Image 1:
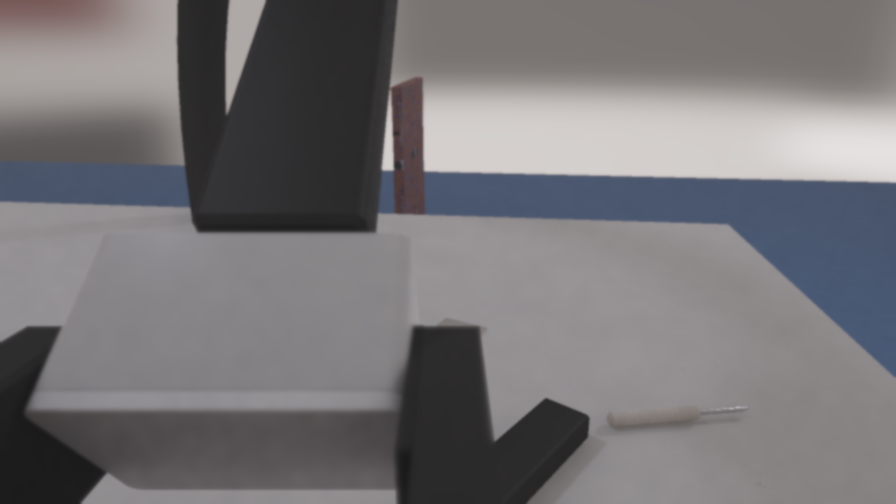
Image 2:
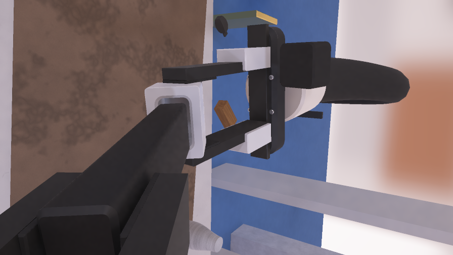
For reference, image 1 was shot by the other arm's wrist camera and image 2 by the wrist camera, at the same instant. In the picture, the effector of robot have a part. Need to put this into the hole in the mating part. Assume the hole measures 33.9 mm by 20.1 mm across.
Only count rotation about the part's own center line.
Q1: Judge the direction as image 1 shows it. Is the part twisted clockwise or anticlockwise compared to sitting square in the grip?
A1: Clockwise

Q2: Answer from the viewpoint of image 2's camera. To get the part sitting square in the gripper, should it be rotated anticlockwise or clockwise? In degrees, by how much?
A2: Clockwise, 3 deg

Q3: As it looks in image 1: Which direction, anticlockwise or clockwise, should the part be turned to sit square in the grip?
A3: Anticlockwise

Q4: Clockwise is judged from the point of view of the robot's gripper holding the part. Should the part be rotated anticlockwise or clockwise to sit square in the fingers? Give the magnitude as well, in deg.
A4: Clockwise, 3 deg
